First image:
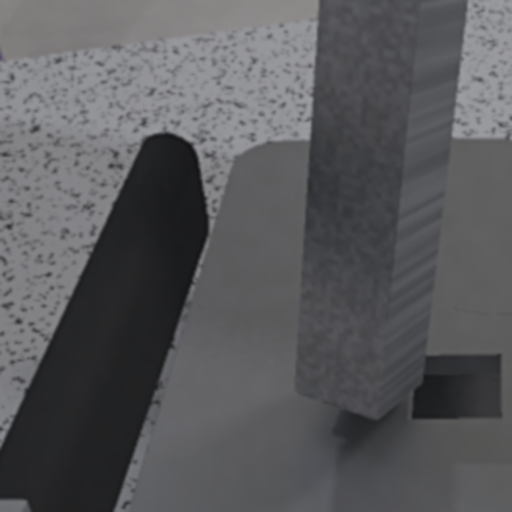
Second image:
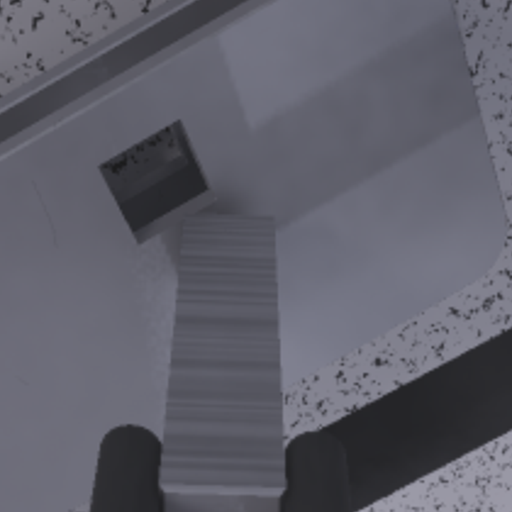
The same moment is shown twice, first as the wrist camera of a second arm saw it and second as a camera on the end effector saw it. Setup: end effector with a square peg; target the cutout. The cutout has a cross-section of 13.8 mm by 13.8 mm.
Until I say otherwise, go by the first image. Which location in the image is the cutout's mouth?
(455, 385)

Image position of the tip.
(359, 390)

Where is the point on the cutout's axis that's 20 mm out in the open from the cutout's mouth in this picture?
(449, 284)

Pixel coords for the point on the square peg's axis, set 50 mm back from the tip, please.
(391, 46)

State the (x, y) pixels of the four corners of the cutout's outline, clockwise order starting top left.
(412, 355), (501, 353), (501, 418), (407, 419)

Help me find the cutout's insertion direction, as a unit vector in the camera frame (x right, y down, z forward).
[0.00, 0.73, 0.68]

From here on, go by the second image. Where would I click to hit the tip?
(228, 255)

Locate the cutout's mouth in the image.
(158, 183)

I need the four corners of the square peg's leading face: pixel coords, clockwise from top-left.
(189, 215), (269, 218), (266, 294), (188, 291)

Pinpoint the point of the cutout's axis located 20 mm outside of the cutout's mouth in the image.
(198, 239)

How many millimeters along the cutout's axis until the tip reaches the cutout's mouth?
3.8 mm

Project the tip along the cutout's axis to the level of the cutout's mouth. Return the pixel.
(220, 245)

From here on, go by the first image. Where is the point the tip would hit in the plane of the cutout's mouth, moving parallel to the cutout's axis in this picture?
(362, 408)

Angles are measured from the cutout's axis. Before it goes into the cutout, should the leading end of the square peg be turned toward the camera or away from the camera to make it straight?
away

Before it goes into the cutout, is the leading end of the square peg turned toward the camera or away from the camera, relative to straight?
toward

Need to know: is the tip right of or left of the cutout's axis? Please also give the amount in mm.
Left, 14.3 mm

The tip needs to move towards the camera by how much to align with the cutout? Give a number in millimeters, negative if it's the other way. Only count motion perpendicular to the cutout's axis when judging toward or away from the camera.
-2.8

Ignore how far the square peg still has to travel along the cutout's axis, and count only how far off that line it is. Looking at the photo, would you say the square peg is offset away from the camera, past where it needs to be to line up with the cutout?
No

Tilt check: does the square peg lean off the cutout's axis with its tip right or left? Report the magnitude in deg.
Left, 11°

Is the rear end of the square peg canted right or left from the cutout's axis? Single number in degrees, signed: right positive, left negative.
11

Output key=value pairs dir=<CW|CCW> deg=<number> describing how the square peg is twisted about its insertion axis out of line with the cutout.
dir=CW deg=25

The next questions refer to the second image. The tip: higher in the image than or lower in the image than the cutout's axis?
Lower

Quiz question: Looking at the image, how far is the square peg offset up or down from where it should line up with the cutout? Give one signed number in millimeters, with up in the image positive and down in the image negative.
-11.1 mm
